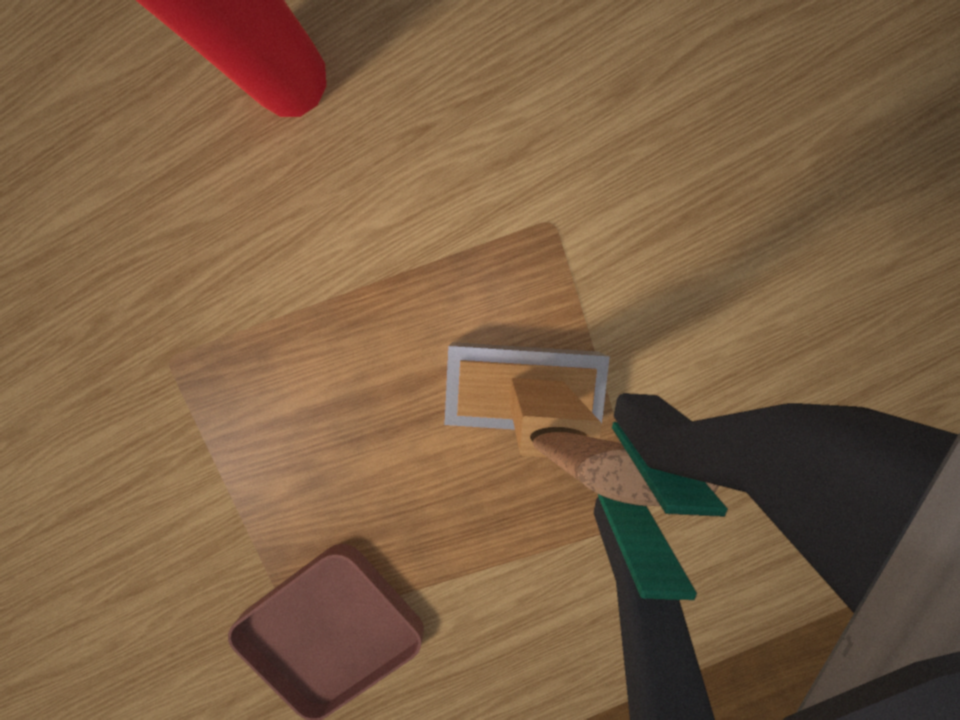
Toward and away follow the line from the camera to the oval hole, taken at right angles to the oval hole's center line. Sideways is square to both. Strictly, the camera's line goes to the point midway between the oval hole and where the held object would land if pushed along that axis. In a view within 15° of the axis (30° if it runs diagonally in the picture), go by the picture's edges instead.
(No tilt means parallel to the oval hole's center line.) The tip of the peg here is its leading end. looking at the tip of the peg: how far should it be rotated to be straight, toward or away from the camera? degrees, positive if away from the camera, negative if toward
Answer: -17°

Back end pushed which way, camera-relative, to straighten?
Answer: Away from the camera.
